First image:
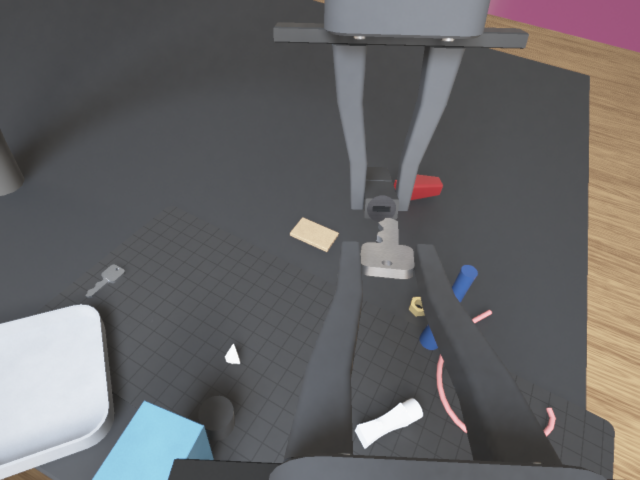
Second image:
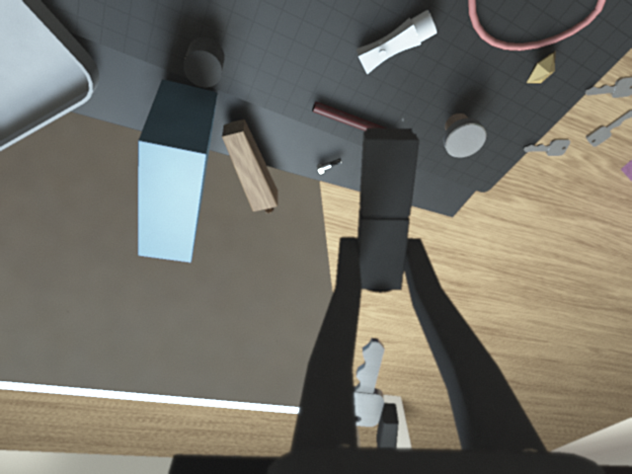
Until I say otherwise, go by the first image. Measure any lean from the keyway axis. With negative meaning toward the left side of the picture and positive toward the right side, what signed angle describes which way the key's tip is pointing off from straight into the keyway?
+7°

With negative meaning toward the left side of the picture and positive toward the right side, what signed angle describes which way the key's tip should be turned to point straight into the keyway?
-7°

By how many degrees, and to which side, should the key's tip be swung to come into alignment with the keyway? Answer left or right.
7 degrees, left

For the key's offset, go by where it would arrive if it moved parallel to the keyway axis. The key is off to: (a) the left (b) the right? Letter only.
b

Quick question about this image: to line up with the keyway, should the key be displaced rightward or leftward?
It should be displaced leftward.

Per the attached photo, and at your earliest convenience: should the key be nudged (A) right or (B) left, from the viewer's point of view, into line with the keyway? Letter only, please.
B

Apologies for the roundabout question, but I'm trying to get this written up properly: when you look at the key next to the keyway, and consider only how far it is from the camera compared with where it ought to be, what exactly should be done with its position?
Move it farther from the camera

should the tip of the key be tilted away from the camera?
no
